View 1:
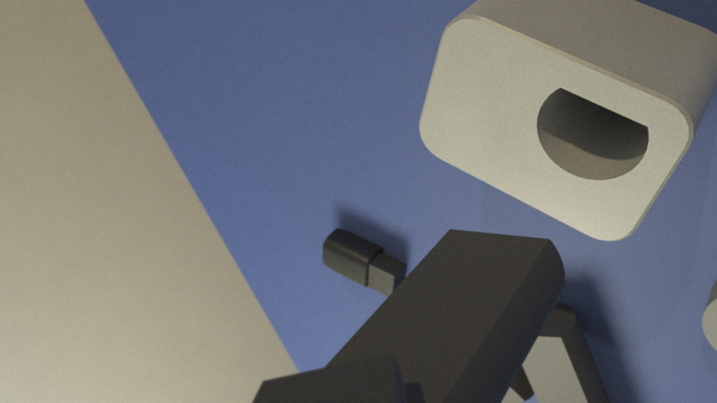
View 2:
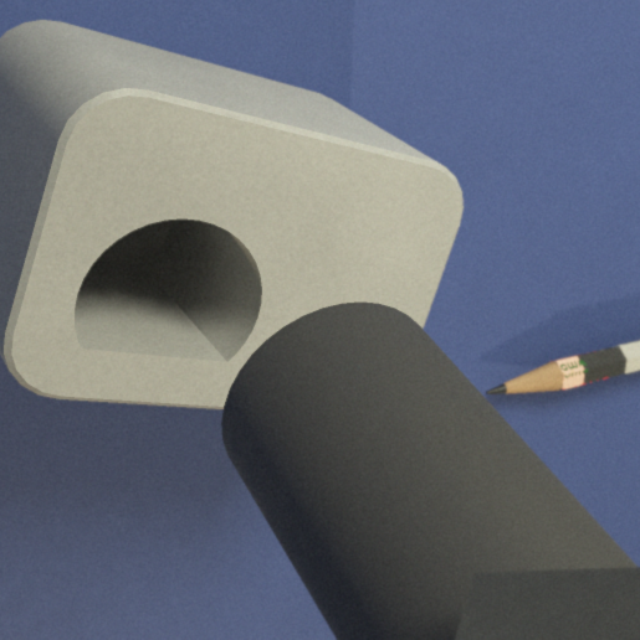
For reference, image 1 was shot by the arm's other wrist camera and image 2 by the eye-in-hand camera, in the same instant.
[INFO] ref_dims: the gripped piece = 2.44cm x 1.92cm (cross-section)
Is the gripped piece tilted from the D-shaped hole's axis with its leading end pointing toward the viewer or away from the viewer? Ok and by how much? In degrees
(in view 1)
Away, 7 degrees
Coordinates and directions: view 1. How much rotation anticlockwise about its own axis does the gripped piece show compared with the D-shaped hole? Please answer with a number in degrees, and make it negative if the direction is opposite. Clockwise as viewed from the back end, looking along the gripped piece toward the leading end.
+28
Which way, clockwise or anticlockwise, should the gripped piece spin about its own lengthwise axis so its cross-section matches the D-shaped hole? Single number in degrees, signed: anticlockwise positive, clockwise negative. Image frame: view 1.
-28
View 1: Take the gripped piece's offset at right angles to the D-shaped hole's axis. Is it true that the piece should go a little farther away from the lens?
No
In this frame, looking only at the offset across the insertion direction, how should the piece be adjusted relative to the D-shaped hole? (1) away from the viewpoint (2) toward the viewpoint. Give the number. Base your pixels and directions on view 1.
2
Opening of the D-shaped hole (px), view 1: (590, 132)
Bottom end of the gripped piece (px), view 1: (501, 265)
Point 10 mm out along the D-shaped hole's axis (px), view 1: (575, 153)
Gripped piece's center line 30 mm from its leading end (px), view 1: (432, 361)
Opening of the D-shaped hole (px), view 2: (172, 306)
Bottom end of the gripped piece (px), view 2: (333, 400)
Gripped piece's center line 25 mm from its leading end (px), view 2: (441, 546)
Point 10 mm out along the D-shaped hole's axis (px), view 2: (198, 336)
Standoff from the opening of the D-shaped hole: 43.6 mm
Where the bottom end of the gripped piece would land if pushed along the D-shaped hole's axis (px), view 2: (192, 256)
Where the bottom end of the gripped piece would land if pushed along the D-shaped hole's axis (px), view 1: (575, 156)
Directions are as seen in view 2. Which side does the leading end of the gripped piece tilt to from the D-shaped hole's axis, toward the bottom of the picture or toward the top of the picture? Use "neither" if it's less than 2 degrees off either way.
Up
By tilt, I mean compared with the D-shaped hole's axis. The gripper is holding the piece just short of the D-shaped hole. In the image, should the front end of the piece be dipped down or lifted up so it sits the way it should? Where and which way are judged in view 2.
down
